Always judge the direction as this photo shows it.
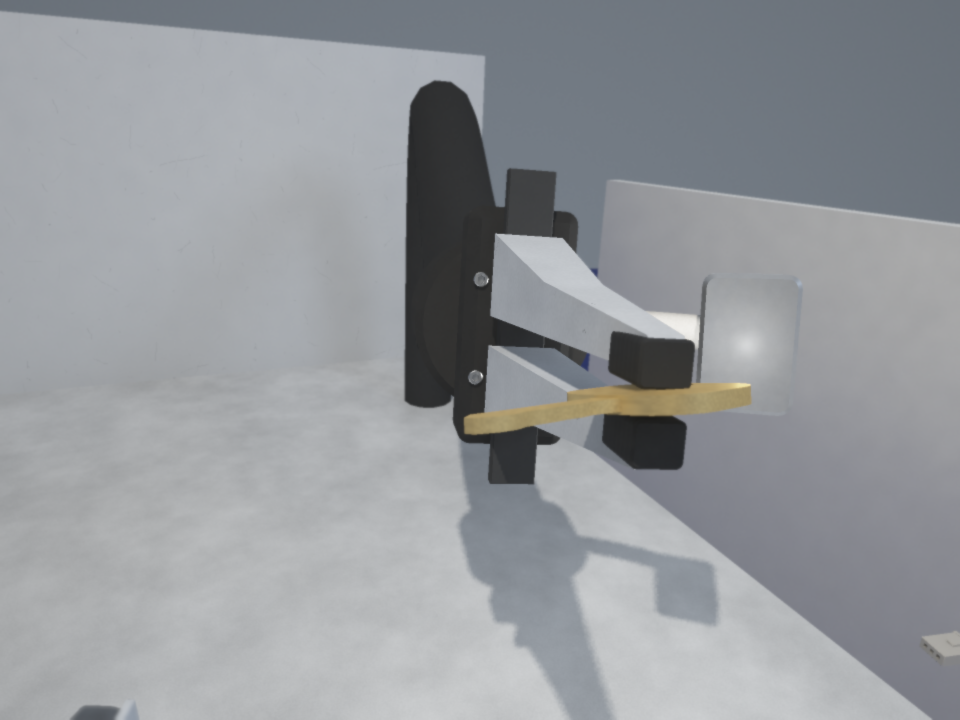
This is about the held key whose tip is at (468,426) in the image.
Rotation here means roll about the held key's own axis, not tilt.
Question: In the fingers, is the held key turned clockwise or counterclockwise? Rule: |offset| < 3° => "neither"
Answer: counterclockwise

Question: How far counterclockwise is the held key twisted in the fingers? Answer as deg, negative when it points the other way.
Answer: 10
